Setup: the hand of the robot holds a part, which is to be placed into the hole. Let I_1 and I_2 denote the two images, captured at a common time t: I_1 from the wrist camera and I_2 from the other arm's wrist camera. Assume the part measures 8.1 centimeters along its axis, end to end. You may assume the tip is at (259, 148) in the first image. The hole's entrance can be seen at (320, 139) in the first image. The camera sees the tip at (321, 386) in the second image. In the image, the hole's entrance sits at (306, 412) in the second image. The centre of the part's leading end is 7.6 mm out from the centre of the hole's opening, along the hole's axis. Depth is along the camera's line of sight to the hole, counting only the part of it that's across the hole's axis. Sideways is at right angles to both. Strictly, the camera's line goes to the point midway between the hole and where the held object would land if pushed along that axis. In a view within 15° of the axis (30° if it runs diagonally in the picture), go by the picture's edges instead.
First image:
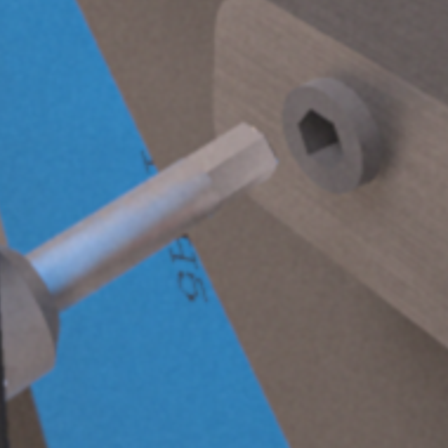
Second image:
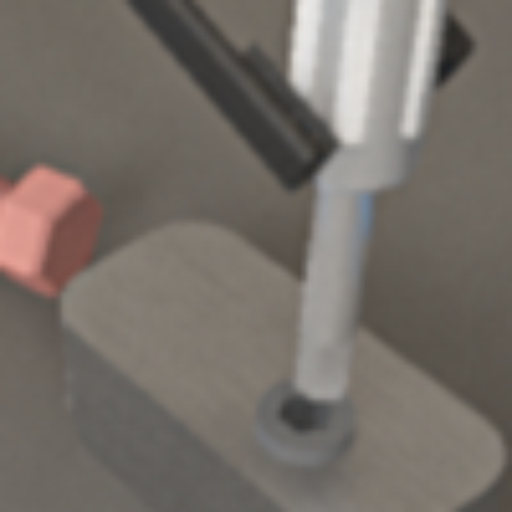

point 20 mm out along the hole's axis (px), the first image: (196, 195)
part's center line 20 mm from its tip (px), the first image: (135, 226)
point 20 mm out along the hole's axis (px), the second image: (308, 311)
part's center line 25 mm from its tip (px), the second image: (340, 239)
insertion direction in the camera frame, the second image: [0.07, 0.74, 0.67]
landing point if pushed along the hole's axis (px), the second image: (319, 424)
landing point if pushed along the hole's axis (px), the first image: (304, 128)

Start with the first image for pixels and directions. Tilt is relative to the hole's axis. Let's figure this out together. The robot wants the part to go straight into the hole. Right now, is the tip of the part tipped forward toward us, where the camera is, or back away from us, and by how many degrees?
Forward toward us, 4 degrees.

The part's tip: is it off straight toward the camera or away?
Toward, by 4°.

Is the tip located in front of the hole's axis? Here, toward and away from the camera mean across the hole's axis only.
no

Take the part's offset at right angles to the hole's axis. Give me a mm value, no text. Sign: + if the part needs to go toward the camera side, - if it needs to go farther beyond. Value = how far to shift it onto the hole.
2.0

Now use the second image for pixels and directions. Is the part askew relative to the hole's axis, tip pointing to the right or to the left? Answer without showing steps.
left

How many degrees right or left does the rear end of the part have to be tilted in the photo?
5° left.
